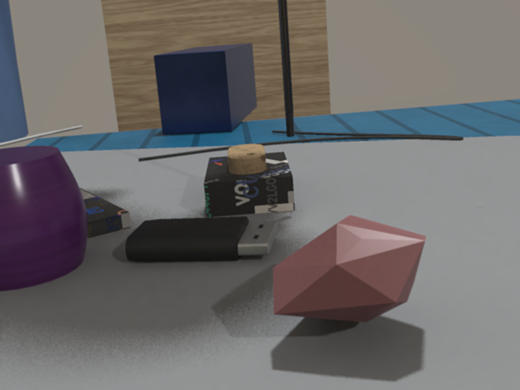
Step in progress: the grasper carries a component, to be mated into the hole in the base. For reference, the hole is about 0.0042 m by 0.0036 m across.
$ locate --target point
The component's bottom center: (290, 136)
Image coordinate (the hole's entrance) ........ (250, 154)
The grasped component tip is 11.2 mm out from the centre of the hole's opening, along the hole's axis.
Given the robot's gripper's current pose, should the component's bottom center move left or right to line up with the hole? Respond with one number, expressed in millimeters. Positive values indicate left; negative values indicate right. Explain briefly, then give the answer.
Bottom at (290, 136), hole at (250, 154)
Gap along the axis ≈ 11.2 mm
Pushed straight in, it lands at (292, 161)
Its miss has a component of 40.8 px right
Scale that way ≈ 2.21 px/mm
Offset = 40.8 / 2.21 = 18.5 mm
=> 18.5
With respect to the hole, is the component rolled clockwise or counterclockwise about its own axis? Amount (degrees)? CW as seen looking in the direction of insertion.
Unclear from this view: probably between 48° clockwise and 8° counterclockwise. I'd look again from closer, or from another side.
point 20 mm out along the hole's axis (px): (247, 111)
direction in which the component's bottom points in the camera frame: [0.07, 0.96, 0.26]
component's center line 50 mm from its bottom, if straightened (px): (283, 15)
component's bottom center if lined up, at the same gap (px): (248, 130)
